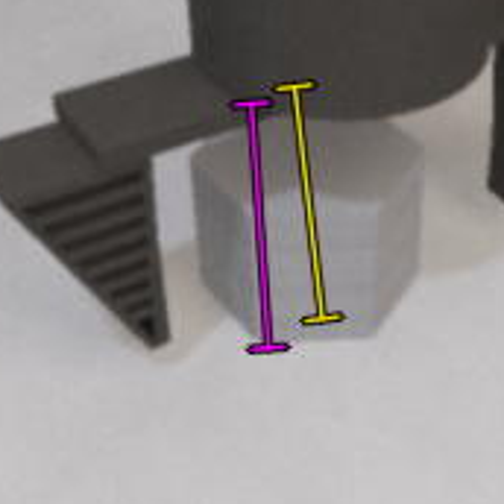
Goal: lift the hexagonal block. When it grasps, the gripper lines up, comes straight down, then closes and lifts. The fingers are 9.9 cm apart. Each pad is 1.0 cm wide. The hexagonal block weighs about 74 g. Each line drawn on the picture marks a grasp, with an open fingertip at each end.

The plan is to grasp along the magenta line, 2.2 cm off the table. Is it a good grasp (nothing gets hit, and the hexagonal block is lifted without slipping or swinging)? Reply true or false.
true
